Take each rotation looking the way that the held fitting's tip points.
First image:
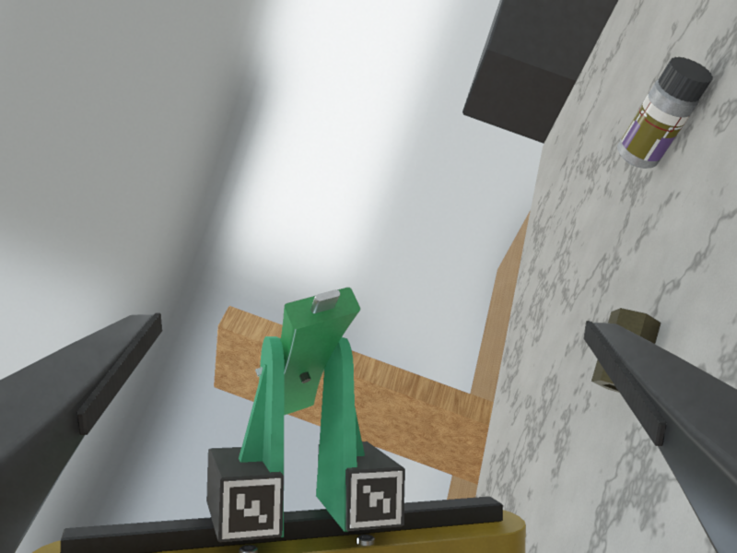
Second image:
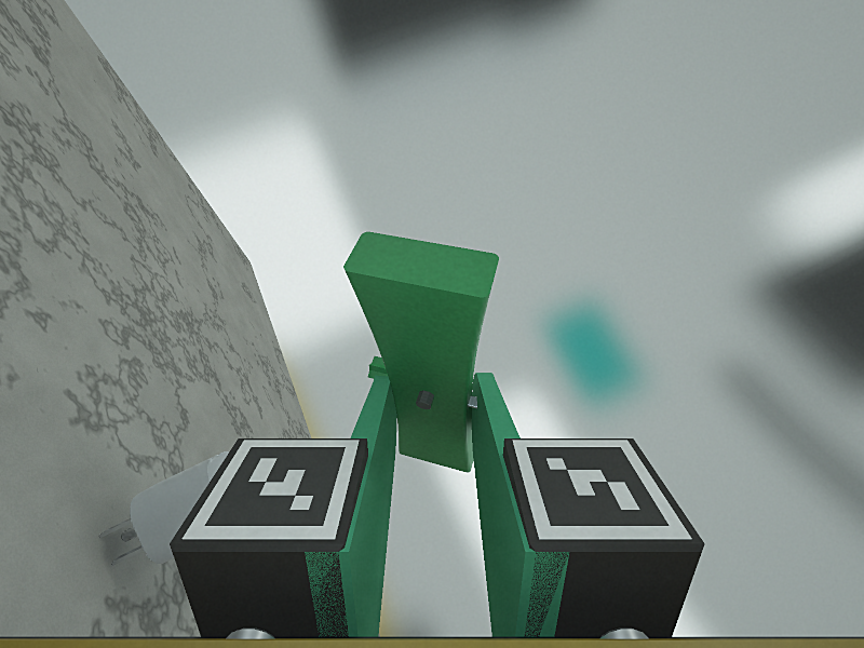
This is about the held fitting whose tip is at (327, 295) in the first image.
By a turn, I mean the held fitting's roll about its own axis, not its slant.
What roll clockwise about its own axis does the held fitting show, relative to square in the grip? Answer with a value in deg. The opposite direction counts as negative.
16.4
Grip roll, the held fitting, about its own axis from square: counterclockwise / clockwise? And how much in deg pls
16.4° clockwise
